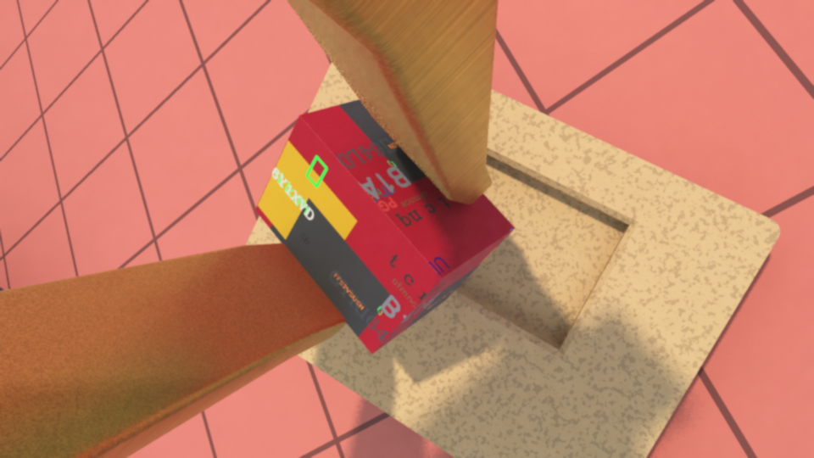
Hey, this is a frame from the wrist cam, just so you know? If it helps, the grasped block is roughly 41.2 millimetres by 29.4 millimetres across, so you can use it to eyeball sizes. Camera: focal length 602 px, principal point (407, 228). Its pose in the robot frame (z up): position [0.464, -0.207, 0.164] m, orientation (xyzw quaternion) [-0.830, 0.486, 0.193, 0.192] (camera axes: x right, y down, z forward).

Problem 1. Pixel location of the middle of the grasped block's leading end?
(417, 200)
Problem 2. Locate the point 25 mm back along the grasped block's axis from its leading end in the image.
(342, 237)
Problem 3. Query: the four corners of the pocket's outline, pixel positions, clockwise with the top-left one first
(457, 139), (630, 224), (559, 351), (396, 258)
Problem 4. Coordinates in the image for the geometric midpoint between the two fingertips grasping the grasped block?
(373, 224)
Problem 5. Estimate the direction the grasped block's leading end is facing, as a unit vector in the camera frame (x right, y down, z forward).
[0.61, -0.33, 0.72]
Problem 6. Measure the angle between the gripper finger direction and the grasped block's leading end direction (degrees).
31°
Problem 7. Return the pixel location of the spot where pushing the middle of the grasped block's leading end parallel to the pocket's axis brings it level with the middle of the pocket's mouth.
(431, 202)
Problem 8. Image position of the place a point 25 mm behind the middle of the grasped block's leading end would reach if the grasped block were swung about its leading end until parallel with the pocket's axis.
(382, 193)
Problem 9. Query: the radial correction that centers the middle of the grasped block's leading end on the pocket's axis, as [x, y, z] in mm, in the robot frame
[0.2, -20.4, -5.8]
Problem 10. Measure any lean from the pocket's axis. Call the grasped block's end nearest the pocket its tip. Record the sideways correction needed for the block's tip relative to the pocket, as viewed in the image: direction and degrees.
Left, 22°
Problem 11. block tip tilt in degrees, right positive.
22
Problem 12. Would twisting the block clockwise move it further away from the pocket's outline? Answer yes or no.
Yes
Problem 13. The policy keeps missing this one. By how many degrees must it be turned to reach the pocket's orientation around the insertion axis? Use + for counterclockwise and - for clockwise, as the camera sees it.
19°
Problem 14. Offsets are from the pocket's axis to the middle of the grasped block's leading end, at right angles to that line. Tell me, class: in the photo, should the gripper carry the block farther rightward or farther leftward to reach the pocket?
It should carry it farther rightward.
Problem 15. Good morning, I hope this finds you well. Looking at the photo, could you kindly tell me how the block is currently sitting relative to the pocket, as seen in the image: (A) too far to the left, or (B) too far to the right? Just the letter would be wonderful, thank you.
A
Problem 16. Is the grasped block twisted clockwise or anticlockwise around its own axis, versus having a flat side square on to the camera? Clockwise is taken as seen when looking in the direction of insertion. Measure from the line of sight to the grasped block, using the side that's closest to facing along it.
Anticlockwise
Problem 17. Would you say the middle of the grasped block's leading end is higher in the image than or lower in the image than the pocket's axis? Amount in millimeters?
Higher, 9.9 mm
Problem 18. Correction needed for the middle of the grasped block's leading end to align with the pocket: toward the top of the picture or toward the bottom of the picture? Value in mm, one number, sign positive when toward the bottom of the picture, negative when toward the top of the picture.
9.9
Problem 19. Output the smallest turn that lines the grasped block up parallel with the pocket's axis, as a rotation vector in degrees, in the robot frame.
[11, 27, 8]
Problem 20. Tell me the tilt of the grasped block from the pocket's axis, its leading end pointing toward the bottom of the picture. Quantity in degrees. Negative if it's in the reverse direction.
-20
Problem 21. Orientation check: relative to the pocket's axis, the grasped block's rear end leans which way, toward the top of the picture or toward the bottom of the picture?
Down
